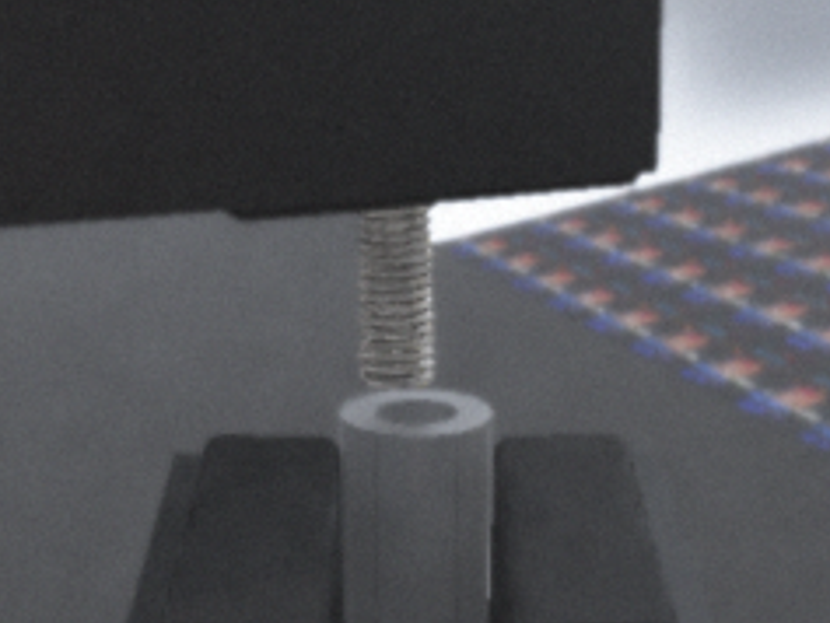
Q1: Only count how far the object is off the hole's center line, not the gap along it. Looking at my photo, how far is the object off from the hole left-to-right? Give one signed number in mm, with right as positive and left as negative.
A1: -1.6 mm
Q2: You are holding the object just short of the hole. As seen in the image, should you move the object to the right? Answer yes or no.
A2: Yes
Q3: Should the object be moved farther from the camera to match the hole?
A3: No
